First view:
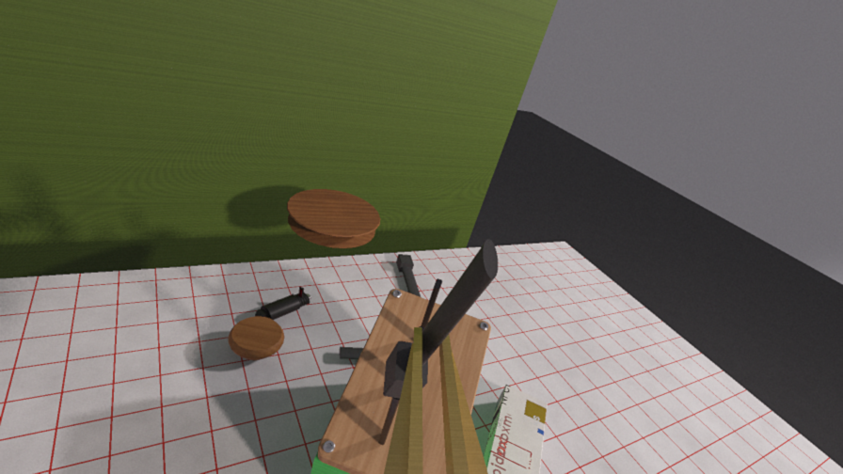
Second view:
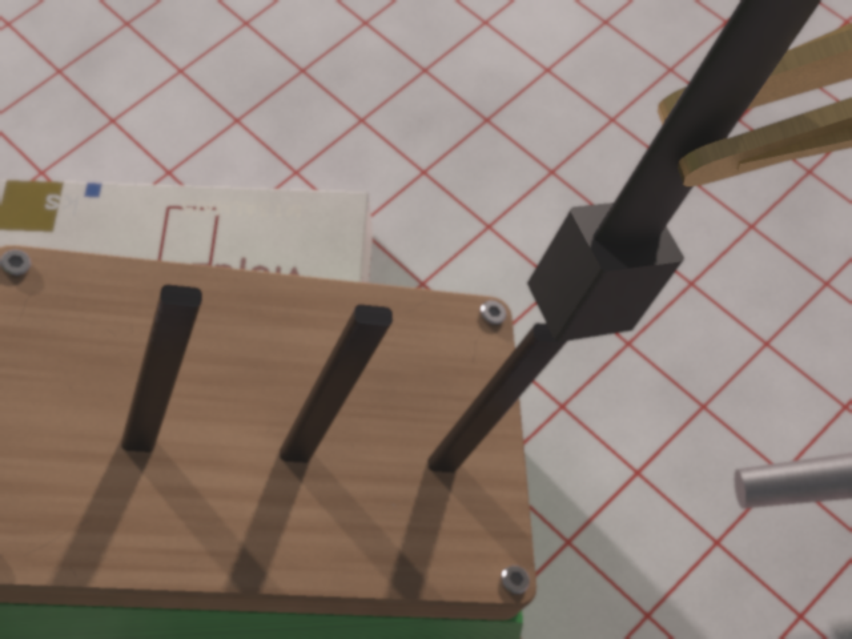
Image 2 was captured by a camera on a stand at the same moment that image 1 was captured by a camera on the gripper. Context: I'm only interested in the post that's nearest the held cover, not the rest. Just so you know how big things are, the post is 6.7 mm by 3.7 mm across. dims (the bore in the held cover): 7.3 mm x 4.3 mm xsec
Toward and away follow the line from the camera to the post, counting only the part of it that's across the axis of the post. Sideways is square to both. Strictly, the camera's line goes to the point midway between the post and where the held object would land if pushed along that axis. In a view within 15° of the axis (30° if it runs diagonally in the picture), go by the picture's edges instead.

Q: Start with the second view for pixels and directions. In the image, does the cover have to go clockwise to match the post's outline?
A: Yes.
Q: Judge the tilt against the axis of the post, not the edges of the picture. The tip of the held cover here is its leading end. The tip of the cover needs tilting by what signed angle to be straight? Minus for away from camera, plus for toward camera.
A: -7°
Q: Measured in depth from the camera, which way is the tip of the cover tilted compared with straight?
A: Toward the camera
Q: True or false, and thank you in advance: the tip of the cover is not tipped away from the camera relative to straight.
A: True
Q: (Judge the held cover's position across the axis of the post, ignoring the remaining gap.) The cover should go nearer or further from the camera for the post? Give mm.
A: Further, 1.0 mm.
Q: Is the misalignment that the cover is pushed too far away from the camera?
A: No
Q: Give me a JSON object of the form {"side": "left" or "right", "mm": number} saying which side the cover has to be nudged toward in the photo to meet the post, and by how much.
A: {"side": "left", "mm": 0.9}
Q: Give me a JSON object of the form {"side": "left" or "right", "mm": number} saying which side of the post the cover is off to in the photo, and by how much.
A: {"side": "right", "mm": 0.9}
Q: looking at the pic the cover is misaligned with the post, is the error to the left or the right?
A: to the right
